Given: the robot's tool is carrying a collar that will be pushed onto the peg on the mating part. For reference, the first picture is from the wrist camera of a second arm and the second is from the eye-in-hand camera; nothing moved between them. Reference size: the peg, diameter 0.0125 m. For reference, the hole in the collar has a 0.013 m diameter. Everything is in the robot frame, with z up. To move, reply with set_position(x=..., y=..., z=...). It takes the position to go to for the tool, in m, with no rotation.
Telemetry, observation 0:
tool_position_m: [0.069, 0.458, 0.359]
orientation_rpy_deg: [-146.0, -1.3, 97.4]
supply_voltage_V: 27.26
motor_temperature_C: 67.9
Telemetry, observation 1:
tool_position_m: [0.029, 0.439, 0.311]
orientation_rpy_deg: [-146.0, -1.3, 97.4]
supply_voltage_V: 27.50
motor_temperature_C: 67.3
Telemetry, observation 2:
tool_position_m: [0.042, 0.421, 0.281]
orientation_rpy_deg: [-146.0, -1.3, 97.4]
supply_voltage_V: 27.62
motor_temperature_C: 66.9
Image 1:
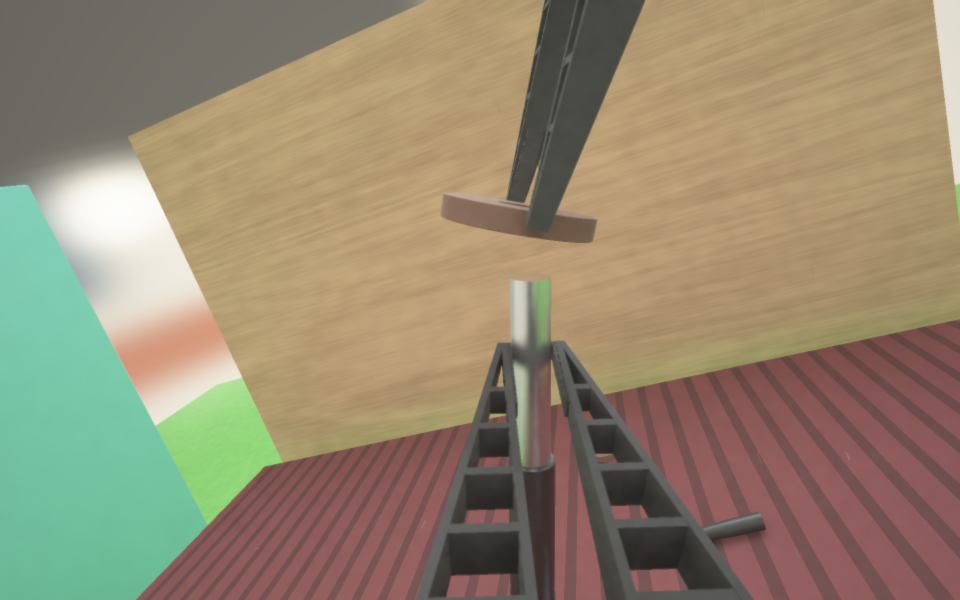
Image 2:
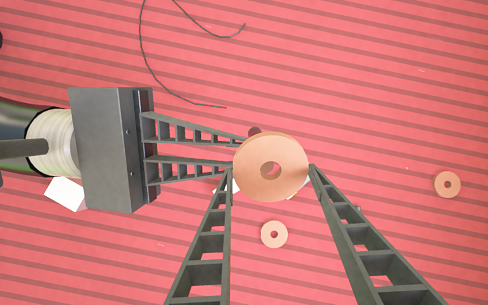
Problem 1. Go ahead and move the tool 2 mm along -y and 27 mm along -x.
set_position(x=0.015, y=0.419, z=0.281)
